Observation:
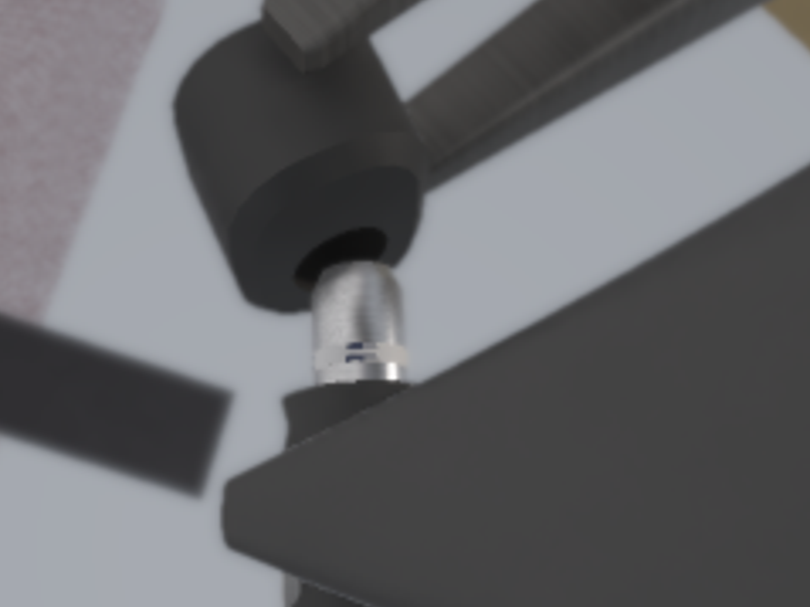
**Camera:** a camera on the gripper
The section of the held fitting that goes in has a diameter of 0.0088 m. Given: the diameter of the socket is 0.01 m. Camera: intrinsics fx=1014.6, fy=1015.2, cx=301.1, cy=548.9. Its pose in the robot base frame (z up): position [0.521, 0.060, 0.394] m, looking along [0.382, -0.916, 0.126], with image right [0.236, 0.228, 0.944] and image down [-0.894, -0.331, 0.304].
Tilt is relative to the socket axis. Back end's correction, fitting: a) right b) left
a
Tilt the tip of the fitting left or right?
Left
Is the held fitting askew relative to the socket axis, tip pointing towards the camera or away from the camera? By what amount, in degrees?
towards, 6 deg
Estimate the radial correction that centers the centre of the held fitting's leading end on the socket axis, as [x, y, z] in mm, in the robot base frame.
[0.9, -4.4, 1.2]
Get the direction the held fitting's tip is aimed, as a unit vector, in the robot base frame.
[0.91, 0.27, -0.33]
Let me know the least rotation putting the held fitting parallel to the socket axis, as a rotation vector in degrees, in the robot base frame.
[-10, 17, -13]
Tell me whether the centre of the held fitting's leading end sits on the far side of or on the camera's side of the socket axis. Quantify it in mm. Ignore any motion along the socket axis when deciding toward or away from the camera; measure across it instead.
camera's side, 4.5 mm
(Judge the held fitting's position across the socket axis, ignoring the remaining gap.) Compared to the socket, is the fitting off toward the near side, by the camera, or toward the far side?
Toward the near side, 4.5 mm.
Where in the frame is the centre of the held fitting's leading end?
(356, 273)
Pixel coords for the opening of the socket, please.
(340, 260)
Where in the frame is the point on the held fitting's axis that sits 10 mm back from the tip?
(360, 380)
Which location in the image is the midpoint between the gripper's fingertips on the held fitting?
(300, 531)
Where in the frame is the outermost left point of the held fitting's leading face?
(321, 276)
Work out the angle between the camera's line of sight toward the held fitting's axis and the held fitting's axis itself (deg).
72 deg
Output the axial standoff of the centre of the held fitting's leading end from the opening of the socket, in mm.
4.2 mm
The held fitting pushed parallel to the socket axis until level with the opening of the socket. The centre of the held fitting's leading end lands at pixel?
(339, 236)
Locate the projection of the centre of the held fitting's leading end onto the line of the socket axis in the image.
(357, 296)
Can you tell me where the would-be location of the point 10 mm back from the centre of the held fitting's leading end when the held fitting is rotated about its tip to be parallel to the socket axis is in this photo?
(401, 365)
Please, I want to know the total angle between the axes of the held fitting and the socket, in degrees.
24 deg
